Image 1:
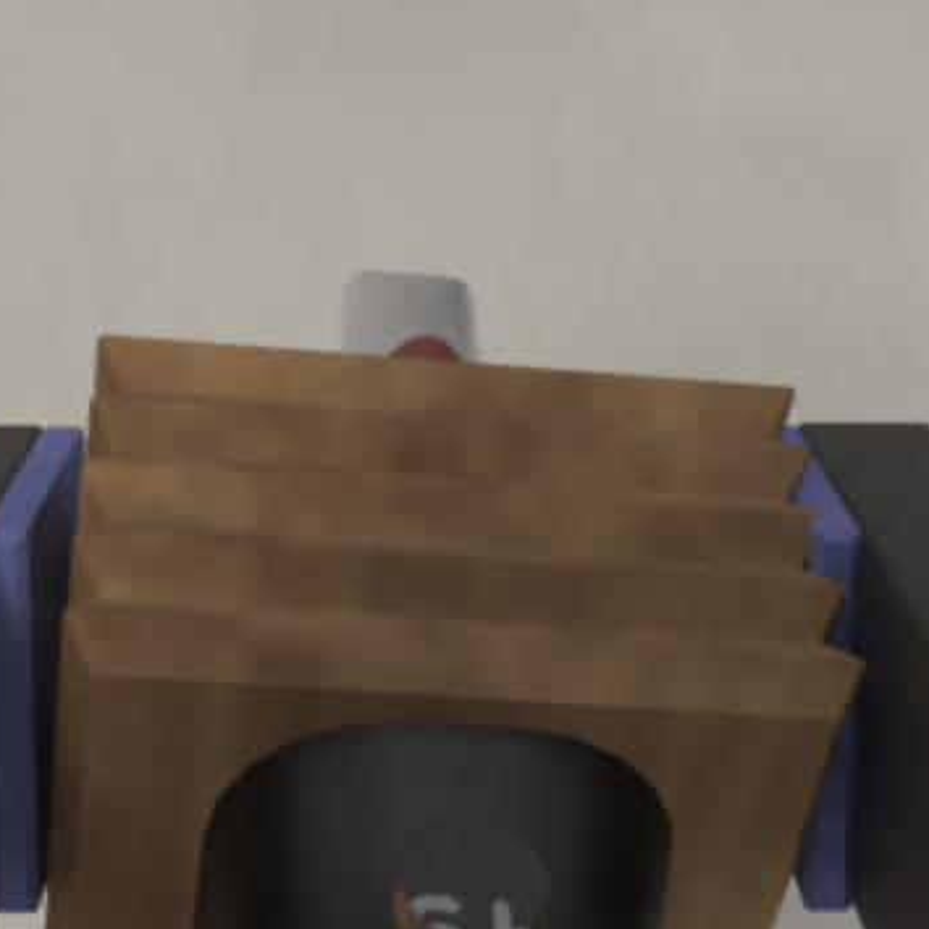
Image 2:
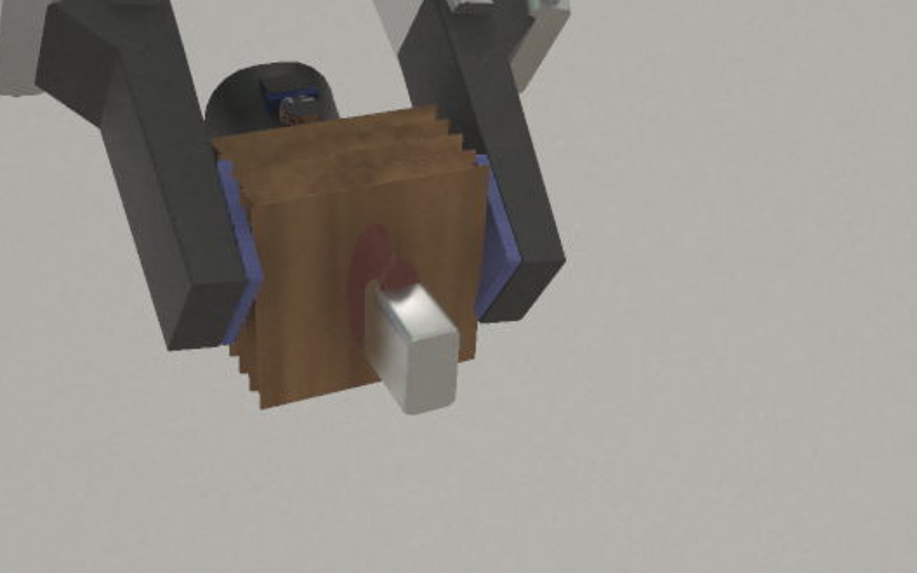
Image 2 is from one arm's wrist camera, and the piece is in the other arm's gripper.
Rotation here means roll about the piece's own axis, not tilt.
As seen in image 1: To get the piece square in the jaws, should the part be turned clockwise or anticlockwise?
anticlockwise

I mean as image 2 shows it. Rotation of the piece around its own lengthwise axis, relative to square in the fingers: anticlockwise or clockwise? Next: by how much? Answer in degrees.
anticlockwise, 8°

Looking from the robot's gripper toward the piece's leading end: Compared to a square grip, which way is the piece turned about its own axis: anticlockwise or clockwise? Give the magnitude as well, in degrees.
clockwise, 8°

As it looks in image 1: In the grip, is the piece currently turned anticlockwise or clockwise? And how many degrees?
clockwise, 8°
